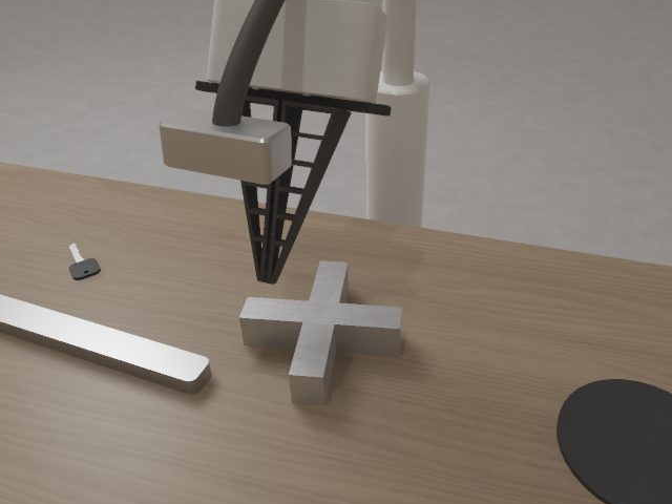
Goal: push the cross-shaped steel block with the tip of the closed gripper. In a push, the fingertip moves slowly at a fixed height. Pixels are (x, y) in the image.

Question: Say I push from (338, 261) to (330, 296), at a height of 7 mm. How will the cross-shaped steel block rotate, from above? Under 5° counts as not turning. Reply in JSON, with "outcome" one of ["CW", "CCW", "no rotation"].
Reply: {"outcome": "no rotation"}
